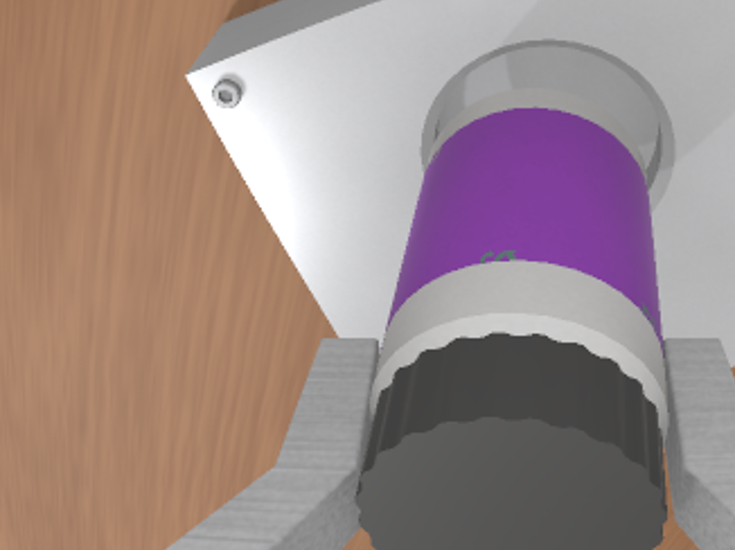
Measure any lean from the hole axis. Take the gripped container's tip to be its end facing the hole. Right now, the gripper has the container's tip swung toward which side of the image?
Right

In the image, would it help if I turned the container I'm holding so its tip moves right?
No

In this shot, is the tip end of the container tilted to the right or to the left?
It's tilted to the right.

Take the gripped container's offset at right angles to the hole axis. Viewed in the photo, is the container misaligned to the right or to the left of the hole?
Left
